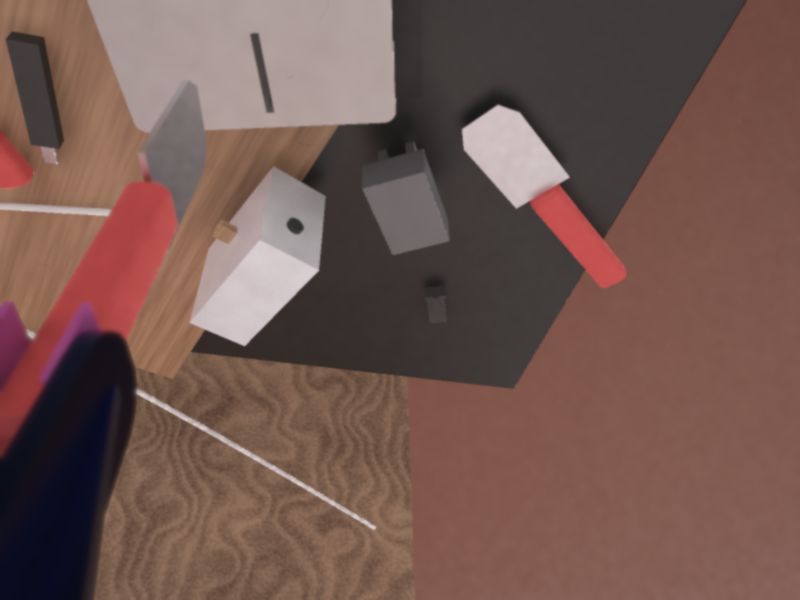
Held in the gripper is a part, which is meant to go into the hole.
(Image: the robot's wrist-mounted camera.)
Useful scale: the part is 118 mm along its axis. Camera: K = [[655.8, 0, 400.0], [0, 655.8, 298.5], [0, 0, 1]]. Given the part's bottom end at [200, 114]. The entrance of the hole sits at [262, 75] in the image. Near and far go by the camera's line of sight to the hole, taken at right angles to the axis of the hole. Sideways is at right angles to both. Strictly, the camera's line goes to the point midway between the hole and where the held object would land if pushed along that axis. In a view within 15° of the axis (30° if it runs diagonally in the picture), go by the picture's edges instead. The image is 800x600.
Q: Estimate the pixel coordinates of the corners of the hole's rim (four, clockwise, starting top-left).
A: [249, 33], [258, 32], [274, 112], [266, 113]
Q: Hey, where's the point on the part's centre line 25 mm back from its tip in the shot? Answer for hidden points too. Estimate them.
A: [178, 156]
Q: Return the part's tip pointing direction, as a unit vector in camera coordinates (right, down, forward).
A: [-0.01, -0.64, 0.77]
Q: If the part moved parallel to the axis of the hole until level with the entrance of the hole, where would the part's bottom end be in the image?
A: [217, 64]
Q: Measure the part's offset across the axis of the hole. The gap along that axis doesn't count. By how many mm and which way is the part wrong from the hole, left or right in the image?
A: 13.9 mm left
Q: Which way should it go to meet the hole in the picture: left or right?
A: Right
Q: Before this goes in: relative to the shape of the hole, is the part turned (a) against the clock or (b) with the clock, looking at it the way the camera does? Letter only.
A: b
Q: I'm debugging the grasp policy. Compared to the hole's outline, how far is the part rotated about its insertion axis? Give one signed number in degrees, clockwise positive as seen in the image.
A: 4°
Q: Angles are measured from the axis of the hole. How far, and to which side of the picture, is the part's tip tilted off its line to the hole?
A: 4° to the right
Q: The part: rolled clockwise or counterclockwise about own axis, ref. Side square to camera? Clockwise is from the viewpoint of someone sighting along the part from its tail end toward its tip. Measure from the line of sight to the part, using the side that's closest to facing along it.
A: counterclockwise
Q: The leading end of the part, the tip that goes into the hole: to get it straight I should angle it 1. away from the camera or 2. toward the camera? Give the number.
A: 2
